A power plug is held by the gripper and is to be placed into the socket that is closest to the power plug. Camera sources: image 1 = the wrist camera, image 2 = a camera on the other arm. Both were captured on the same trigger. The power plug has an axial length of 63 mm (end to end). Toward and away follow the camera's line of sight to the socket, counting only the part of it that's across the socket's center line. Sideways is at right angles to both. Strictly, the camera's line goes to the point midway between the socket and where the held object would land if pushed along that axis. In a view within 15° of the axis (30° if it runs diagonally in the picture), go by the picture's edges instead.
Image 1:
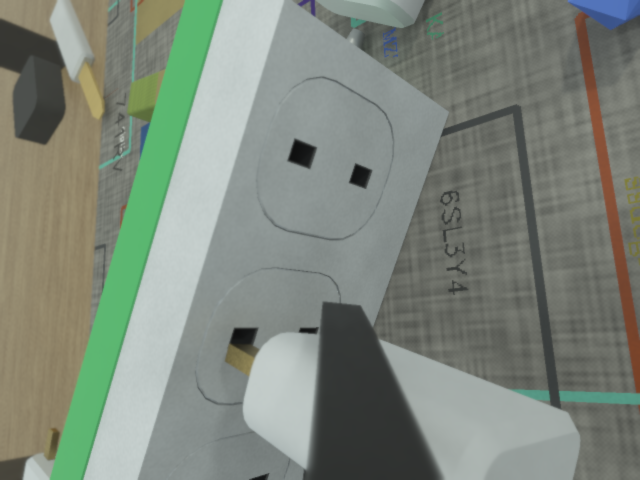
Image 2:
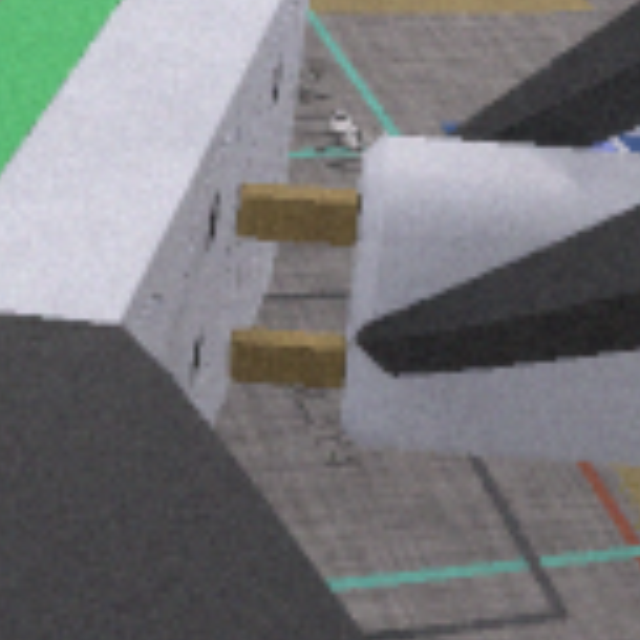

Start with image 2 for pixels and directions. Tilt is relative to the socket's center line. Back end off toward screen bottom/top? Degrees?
Toward screen top, 8°

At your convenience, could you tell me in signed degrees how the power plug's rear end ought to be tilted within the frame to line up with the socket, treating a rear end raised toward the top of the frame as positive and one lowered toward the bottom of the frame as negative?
-8°

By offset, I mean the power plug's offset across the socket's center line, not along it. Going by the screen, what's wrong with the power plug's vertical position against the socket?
It's high

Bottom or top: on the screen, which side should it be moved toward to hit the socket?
bottom

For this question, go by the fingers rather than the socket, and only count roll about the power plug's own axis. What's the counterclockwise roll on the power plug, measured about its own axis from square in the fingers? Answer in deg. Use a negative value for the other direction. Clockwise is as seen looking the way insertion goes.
-20

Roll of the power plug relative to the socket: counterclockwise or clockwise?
Clockwise

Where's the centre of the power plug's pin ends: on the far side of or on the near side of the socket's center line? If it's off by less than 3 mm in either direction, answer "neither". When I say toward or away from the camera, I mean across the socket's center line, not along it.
Near side

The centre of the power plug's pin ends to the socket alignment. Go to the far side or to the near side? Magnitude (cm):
0.39 cm to the far side

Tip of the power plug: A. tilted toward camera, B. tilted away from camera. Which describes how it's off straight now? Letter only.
A

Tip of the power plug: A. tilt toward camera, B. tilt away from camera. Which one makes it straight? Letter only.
B
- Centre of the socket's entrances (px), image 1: [277, 337]
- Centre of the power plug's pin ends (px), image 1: [274, 353]
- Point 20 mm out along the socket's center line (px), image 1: [332, 376]
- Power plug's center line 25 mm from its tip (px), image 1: [348, 392]
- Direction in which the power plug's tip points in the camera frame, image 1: [-0.68, -0.15, 0.72]
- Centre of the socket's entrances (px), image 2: [204, 291]
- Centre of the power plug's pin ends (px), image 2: [233, 283]
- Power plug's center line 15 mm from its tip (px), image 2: [345, 291]
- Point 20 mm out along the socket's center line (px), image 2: [347, 322]
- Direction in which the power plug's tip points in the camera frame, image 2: [-0.98, -0.07, 0.18]
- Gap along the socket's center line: 0.41 cm
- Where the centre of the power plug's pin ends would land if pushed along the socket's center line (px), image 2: [203, 277]
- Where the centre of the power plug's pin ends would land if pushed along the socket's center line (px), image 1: [263, 345]

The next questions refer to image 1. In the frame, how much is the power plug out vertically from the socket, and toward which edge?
3.6 mm, toward the bottom edge
